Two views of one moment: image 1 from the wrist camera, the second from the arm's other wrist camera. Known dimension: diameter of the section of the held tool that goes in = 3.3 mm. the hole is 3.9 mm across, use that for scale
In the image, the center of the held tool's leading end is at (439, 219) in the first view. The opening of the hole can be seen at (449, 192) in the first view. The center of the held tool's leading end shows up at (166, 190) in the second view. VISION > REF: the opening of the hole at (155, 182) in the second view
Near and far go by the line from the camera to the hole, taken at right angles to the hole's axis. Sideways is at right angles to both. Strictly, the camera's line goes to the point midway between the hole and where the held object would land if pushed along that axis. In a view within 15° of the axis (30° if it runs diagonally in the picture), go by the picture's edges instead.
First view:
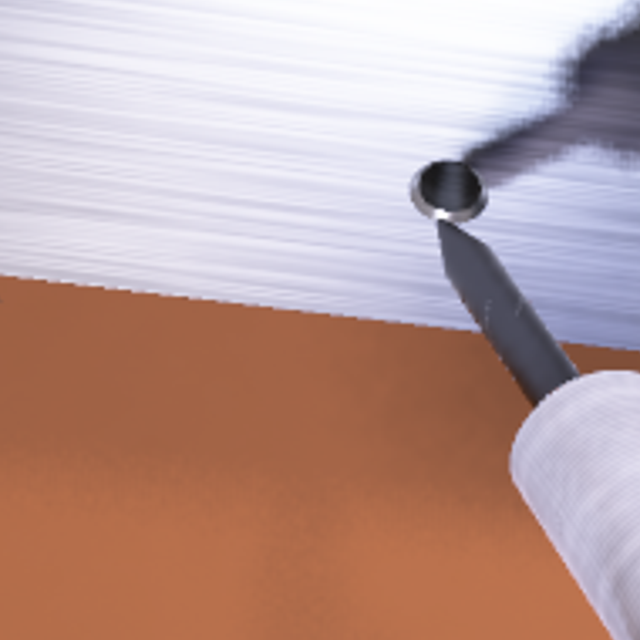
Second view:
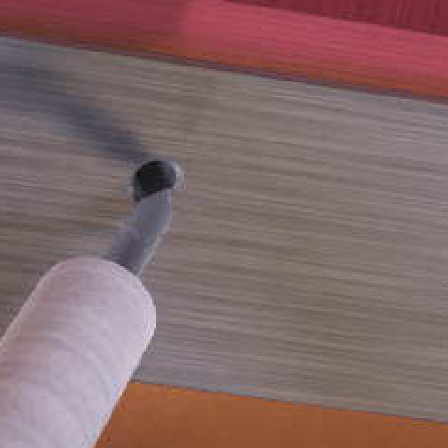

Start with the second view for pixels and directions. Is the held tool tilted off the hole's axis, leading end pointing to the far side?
Yes

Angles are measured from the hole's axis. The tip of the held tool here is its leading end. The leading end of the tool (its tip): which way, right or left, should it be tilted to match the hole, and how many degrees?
Left, 23.3°

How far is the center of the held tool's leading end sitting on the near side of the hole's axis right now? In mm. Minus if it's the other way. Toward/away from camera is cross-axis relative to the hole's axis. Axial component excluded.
0.1

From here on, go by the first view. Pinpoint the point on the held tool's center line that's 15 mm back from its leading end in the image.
(538, 365)

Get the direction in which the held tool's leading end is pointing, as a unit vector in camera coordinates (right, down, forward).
[-0.46, -0.58, 0.67]

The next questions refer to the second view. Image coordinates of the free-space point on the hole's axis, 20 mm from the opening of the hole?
(211, 304)

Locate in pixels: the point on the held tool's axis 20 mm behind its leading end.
(101, 300)

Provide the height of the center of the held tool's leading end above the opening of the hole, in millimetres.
2.2

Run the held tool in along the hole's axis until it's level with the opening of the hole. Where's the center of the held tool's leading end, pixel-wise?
(161, 178)

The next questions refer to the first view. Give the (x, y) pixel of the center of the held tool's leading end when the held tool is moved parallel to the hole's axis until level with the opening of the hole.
(442, 197)
